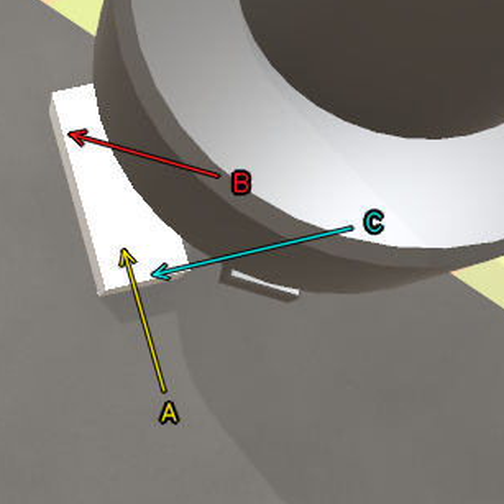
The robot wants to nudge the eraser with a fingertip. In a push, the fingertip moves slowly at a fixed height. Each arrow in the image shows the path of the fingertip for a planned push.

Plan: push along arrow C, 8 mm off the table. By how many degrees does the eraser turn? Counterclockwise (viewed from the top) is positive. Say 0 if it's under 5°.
-24
